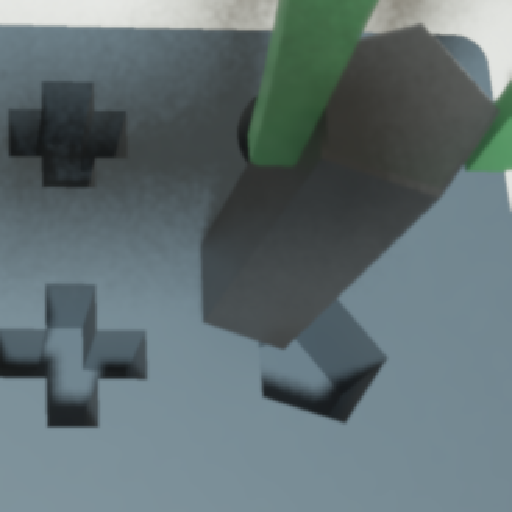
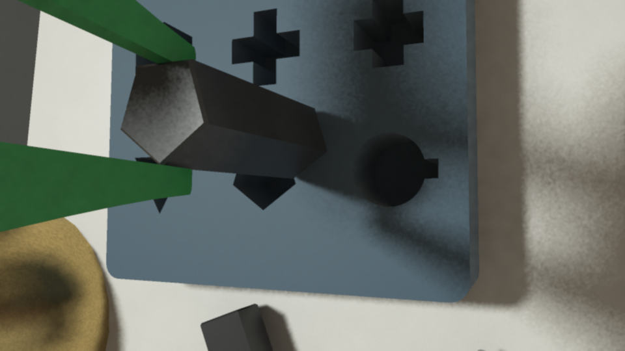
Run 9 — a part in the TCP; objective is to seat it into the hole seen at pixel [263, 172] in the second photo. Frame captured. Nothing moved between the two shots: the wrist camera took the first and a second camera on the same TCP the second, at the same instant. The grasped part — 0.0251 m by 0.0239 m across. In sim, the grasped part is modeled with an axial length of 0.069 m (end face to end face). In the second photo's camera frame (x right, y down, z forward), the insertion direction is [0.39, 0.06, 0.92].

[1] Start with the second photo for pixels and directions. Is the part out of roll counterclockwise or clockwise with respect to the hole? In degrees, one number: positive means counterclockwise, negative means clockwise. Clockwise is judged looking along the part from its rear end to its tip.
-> -1
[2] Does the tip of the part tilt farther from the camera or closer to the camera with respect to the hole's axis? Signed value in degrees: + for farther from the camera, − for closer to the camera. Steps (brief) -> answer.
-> Tip at (294, 140)
50 mm back along its center line: (210, 120)
If it were straight, that would be at (213, 117)
The difference has a component of 2.8 px farther from the camera
At about 3.24 px/mm, that's 2.8 / 3.24 = 0.9 mm
Its rear end leans asin(0.9 / 50) = 1° that way, so its tip points closer to the camera
=> -1
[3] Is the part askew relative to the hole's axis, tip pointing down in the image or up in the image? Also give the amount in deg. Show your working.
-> Tip at (294, 140)
50 mm back along its center line: (210, 120)
If it were straight, that would be at (213, 117)
The difference has a component of 3.8 px down in the image
At about 3.87 px/mm, that's 3.8 / 3.87 = 1.0 mm
Its rear end leans asin(1.0 / 50) = 1° that way, so its tip points up in the image
=> Up, 1°
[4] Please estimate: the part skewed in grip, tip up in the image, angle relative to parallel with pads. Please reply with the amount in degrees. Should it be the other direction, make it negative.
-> 1
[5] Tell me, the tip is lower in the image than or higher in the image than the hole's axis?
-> Higher
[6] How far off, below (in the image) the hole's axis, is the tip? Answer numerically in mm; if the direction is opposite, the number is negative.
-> -13.4
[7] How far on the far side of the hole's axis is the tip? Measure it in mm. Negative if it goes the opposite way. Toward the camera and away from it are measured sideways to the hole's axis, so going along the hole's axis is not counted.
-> -10.5
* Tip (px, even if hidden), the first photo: (257, 286)
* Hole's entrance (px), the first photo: (317, 357)
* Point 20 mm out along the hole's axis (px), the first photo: (353, 321)
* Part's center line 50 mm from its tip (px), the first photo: (350, 169)
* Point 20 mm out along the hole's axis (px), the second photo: (234, 169)
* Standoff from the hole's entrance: 1.9 mm
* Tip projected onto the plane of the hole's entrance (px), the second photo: (297, 141)
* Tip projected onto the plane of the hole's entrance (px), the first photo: (254, 290)
